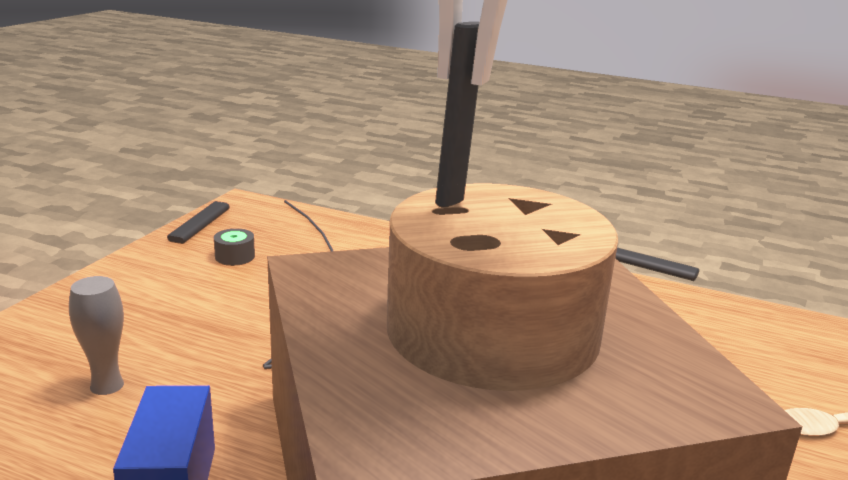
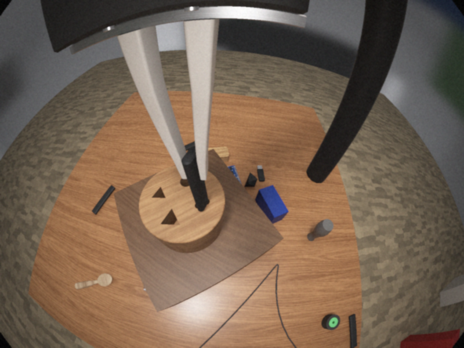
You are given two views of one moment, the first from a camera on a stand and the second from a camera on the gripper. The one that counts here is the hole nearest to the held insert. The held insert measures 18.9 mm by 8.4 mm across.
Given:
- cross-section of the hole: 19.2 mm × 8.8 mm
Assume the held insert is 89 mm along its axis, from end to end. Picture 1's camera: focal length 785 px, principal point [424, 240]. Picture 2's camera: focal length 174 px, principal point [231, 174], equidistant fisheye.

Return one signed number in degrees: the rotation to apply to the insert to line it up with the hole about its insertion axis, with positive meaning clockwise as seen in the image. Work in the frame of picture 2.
35.0

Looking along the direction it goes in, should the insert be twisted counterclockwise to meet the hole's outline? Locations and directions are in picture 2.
No.

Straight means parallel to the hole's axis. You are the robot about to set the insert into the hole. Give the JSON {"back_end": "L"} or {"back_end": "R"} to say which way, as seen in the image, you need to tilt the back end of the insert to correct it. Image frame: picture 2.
{"back_end": "R"}

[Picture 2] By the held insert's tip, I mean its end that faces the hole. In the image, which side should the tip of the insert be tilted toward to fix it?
Left

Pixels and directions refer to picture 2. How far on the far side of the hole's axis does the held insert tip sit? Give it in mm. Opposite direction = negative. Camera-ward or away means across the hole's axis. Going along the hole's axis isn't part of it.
-3.8

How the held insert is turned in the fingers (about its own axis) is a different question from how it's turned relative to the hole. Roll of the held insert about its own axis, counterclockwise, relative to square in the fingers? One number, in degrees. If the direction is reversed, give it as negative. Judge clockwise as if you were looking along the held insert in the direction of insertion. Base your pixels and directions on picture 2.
-19.1
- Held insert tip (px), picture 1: [449, 203]
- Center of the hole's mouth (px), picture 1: [450, 210]
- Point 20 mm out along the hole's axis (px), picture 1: [452, 173]
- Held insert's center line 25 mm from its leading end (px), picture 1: [455, 156]
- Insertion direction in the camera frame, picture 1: [-0.05, 0.91, 0.41]
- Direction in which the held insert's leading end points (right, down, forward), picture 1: [-0.10, 0.91, 0.40]
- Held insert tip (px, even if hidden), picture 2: [203, 205]
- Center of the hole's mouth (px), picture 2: [202, 203]
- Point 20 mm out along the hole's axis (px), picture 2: [200, 195]
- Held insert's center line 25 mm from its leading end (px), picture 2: [200, 195]
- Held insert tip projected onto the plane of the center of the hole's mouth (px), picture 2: [203, 206]
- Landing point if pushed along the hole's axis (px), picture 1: [449, 207]

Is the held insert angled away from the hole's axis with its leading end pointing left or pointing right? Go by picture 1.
Left

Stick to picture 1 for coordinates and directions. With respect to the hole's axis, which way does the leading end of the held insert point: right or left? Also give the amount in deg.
2.9 degrees left

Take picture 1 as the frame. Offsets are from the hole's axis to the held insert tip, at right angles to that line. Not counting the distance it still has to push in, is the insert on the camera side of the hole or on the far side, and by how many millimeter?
On the far side, 3.9 mm.

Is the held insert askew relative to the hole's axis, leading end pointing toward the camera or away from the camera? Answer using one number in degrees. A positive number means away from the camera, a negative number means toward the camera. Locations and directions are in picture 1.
-0.8
